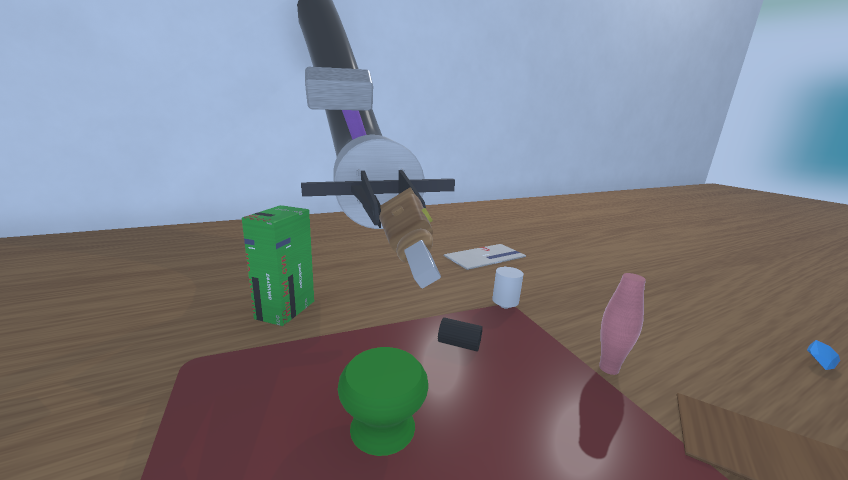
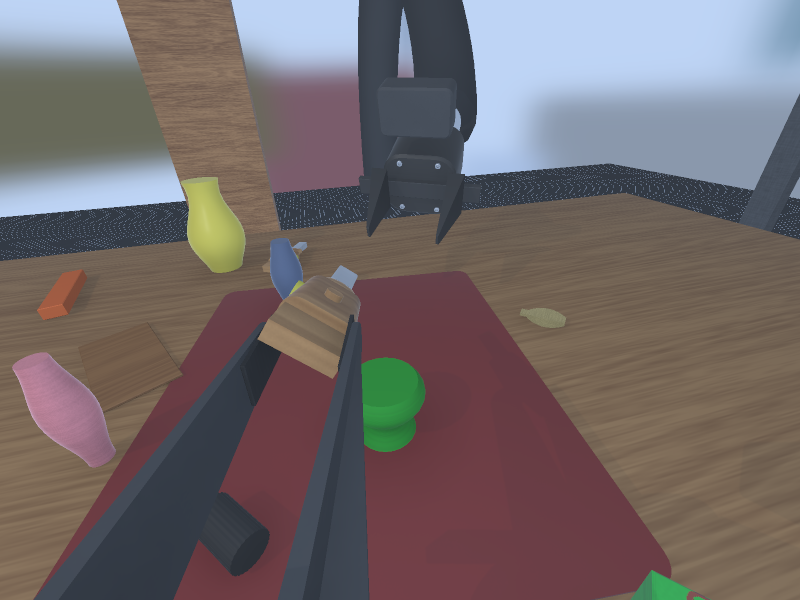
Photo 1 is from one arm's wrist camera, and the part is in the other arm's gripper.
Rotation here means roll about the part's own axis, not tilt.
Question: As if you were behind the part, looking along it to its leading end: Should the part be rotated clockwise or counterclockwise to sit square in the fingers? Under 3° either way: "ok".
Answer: Counterclockwise

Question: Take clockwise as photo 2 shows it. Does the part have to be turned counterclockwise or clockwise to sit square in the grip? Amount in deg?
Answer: 32° counterclockwise

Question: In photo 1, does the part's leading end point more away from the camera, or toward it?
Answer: Toward
